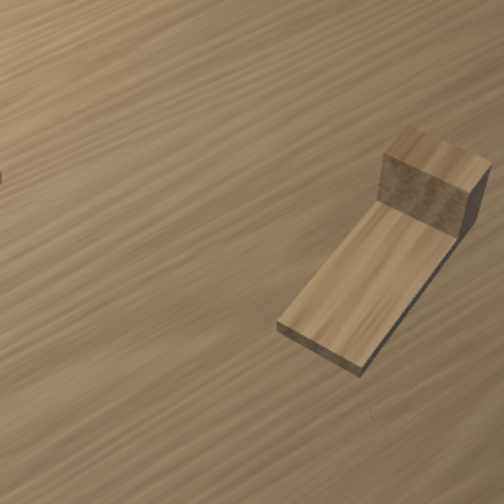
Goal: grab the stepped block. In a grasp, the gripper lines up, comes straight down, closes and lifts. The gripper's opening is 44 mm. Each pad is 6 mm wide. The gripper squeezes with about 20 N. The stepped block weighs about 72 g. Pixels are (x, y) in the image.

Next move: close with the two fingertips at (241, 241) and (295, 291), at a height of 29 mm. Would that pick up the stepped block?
No
